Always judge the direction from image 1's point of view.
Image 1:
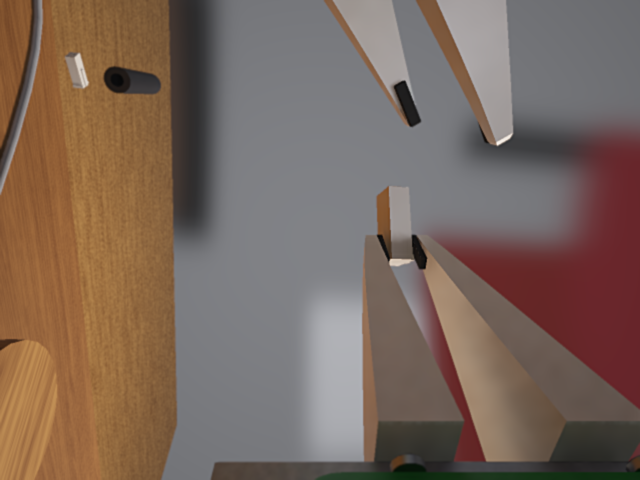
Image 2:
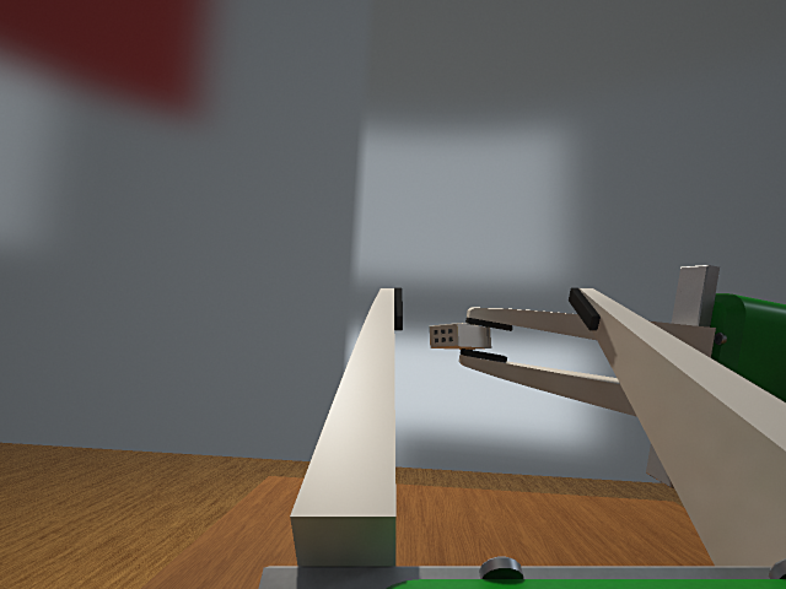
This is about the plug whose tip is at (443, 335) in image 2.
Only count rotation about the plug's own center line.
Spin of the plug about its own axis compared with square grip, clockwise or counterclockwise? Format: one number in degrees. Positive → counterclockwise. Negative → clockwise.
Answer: -15.0

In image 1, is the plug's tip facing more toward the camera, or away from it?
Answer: Away

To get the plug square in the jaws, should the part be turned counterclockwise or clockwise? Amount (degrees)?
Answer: Counterclockwise, 15.0°
